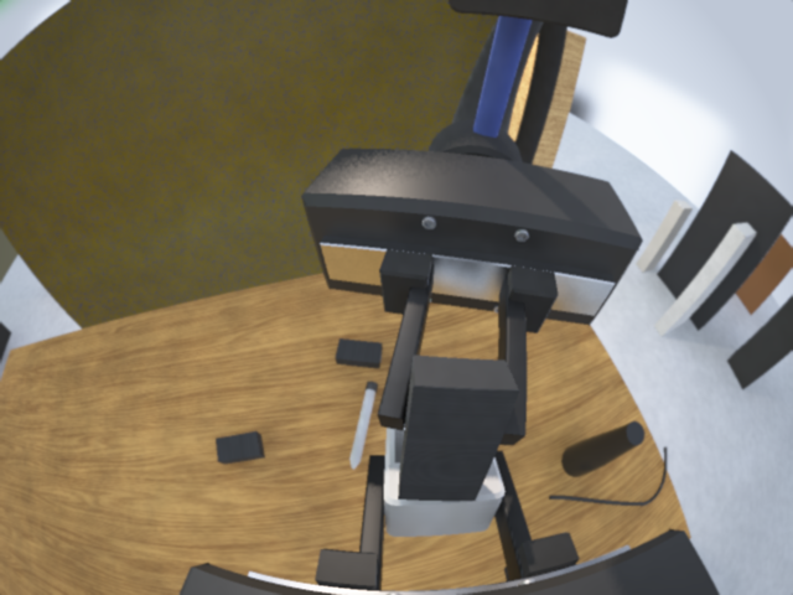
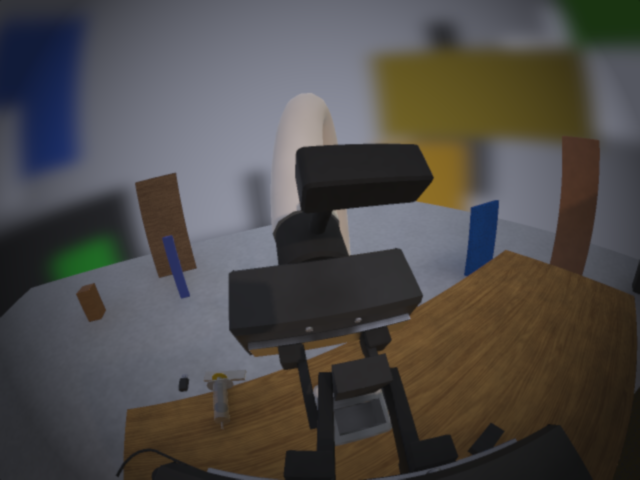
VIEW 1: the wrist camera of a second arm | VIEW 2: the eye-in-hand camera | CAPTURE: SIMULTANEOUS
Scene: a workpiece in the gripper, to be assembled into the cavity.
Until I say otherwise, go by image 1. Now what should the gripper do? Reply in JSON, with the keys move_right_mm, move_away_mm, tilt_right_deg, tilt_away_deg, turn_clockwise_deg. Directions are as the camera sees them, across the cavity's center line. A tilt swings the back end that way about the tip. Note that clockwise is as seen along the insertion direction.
{"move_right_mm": -3.2, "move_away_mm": 20.5, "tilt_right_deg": -4, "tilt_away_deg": -1, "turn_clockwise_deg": -2}
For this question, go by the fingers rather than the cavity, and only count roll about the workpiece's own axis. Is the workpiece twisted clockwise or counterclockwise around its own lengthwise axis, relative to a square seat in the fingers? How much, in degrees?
9° counterclockwise
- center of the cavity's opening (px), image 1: (432, 445)
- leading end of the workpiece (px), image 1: (436, 485)
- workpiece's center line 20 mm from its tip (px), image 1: (446, 449)
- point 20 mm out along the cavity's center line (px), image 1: (436, 408)
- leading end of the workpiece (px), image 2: (353, 386)
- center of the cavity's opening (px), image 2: (360, 416)
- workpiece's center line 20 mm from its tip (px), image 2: (356, 382)
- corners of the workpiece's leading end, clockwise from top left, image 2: (330, 380), (370, 372), (375, 392), (334, 401)
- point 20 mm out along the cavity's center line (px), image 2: (366, 415)
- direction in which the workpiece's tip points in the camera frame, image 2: [0.03, 0.66, 0.75]
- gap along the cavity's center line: 1 mm
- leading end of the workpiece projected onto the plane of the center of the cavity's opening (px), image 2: (352, 387)
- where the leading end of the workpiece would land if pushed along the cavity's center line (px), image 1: (435, 486)
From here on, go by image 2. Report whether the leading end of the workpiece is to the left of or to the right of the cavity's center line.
left
